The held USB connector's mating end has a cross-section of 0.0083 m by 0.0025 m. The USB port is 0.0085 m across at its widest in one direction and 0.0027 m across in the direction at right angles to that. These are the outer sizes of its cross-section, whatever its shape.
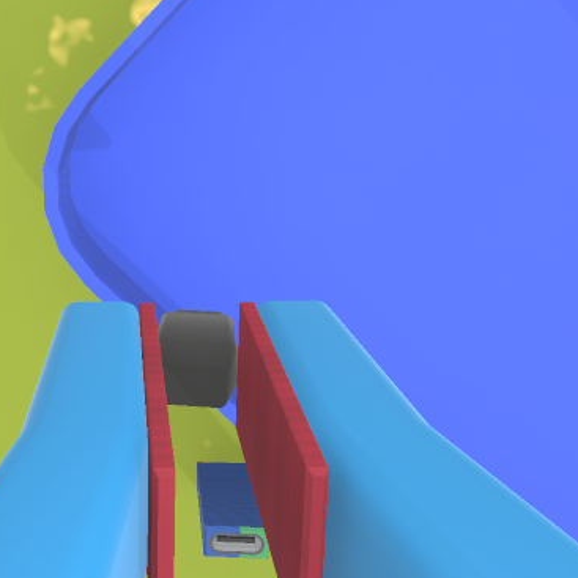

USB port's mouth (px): (236, 543)
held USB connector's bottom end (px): (198, 318)
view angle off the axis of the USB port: 36 degrees
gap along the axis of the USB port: 10.4 mm
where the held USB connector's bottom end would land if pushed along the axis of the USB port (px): (194, 296)
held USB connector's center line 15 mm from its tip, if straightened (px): (205, 358)
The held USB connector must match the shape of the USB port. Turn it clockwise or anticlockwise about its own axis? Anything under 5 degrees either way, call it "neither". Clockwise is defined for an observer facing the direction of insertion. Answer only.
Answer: neither
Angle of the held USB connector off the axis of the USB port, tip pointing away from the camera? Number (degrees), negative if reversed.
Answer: 3
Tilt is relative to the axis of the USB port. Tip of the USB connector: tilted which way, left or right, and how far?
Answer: 5° to the right
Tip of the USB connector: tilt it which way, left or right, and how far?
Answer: 5° to the left
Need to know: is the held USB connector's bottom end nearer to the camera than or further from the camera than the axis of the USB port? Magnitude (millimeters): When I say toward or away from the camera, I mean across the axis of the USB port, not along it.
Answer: nearer, 43.8 mm
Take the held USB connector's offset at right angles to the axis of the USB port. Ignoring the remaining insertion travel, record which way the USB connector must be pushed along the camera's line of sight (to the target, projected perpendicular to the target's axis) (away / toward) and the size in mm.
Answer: Away, 43.8 mm
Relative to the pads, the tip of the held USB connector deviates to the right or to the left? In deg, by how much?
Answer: right, 9 degrees
